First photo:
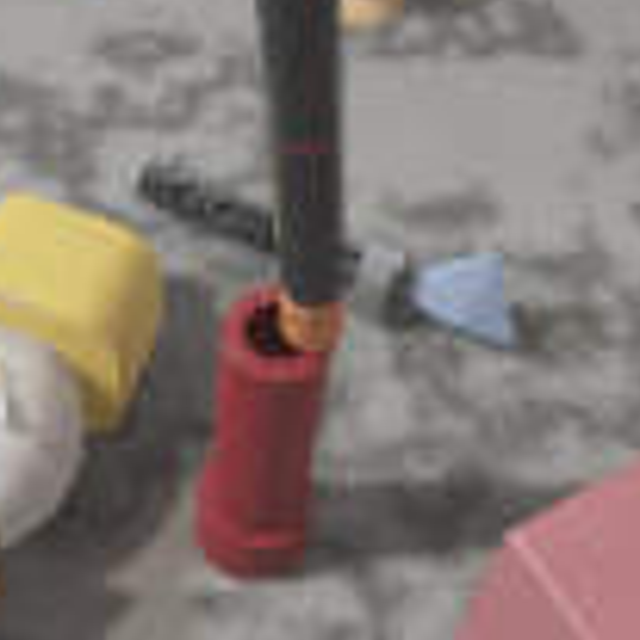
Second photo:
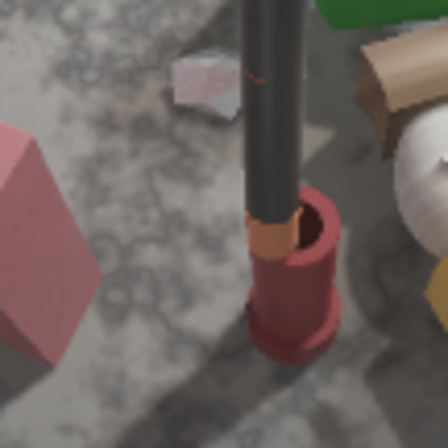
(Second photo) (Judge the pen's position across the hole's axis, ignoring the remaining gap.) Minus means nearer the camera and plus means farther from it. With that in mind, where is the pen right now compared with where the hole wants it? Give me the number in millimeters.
-2.9 mm
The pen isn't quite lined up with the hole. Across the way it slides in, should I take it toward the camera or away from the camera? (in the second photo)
away
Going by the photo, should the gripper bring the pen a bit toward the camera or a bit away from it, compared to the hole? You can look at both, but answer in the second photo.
A bit away from the camera, 2.9 mm.
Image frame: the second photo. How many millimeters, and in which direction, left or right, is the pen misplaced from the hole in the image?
3.2 mm, left
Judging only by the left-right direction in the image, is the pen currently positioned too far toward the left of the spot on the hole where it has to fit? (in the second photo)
Yes
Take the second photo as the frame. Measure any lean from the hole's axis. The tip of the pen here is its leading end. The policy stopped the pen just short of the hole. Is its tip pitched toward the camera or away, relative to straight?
Its tip is pitched toward the camera.
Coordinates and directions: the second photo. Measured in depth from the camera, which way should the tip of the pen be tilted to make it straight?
Away from the camera
